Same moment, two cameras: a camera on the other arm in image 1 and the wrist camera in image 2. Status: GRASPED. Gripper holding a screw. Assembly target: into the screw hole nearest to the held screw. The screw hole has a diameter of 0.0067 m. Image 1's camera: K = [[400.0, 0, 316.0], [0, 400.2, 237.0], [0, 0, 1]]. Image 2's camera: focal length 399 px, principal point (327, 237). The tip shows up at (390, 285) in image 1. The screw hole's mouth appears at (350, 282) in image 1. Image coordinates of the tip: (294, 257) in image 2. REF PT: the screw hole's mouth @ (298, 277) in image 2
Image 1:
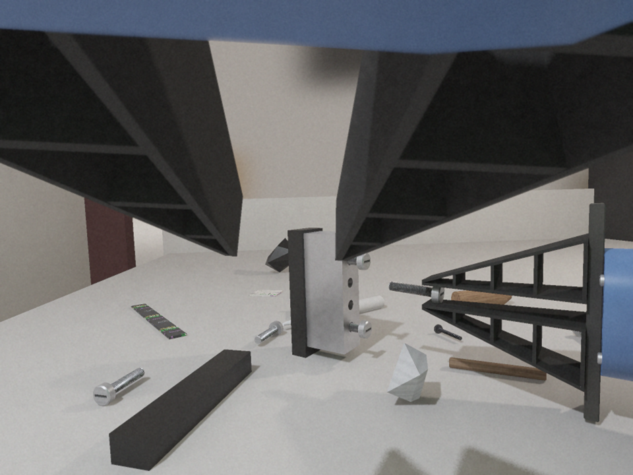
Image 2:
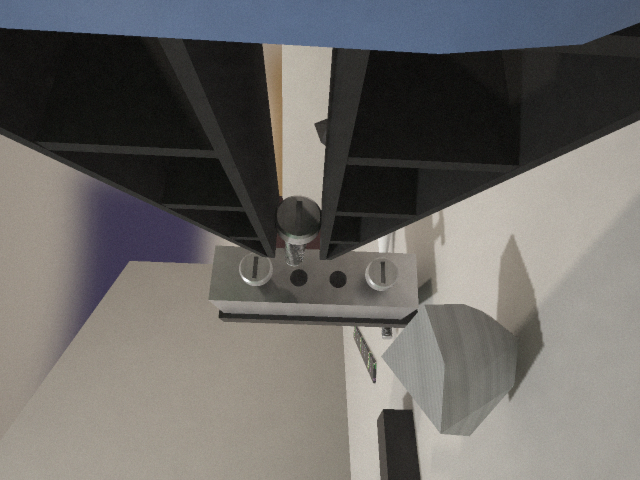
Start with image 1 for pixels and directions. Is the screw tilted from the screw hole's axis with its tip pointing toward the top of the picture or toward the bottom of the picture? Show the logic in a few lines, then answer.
Tip at (390, 285)
30 mm back along its center line: (439, 293)
If it were straight, that would be at (439, 290)
The difference has a component of 3.0 px toward the bottom of the picture
At about 1.76 px/mm, that's 3.0 / 1.76 = 1.7 mm
Its back end leans asin(1.7 / 30) = 3° that way, so its tip points toward the top of the picture
Answer: up

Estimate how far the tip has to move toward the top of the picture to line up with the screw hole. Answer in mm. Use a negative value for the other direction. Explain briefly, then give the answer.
Tip at (390, 285), screw hole at (350, 282)
Gap along the axis ≈ 28.6 mm
Pushed straight in, it lands at (349, 281)
Its miss has a component of 1.0 px toward the top of the picture
Scale that way ≈ 1.54 px/mm
Offset = 1.0 / 1.54 = 0.6 mm
Answer: -0.6

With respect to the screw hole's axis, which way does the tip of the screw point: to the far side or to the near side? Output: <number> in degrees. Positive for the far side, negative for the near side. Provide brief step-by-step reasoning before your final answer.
If it were straight, the screw would be seen about 66° from end-on
It's seen about 69° from end-on
Its back end leans 69 - 66 = 3° to the far side, so its tip points to the near side
Answer: -3

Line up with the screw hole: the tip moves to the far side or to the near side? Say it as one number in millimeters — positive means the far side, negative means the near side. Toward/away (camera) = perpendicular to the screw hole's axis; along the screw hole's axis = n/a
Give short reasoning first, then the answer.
Image 1: tip at (390, 285), screw hole at (350, 282)
Image 2: tip at (294, 257), screw hole at (298, 277)
Let g be the gap along the axis, d the offset away from image 1's camera, and s the offset downward in image 1
s ≈ -0.7 mm
In image 1 it looks 24.5 mm out along the axis: 0.87 g + 0.49 d = 24.5
In image 2 it looks 6.3 mm out along the axis: 0.24 g + 0.91 d - 0.34 s = 6.3
Solving: g = 28.7 mm, d = -0.9 mm
Answer: 0.9

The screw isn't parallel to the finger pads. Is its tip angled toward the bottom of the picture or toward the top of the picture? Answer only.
up
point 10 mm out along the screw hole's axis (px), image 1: (363, 284)
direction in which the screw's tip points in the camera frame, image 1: [-0.84, -0.09, 0.54]
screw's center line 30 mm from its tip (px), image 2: (298, 218)
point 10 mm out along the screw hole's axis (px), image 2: (298, 270)
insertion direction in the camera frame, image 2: [-0.05, 0.34, 0.94]
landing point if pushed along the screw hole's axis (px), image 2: (296, 279)

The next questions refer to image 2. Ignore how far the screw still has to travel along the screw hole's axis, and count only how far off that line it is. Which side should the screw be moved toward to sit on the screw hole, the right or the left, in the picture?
right

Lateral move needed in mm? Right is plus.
0.9 mm
